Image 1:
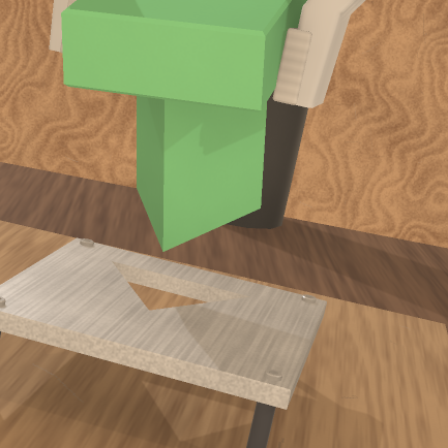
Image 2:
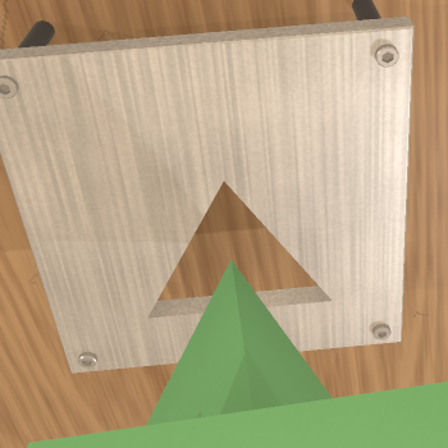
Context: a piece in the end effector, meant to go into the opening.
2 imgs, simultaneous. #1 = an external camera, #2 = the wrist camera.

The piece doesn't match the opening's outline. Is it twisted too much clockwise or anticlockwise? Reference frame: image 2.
clockwise
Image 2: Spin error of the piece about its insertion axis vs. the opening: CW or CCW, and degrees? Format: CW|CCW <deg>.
CW 3
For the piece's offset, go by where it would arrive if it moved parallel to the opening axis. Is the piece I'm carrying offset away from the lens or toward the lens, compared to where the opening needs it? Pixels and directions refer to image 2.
It's offset away from the lens.
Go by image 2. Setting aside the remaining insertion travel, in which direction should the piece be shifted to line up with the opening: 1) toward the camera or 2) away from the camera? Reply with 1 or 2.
1
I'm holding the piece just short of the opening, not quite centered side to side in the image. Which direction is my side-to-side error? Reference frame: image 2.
Rightward.
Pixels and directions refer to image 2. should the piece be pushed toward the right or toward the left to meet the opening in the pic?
toward the left
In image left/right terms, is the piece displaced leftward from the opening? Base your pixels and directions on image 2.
No
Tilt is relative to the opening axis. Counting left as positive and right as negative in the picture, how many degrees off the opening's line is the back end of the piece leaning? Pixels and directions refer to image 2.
-4°
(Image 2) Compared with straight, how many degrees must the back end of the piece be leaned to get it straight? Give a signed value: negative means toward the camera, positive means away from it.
+18°
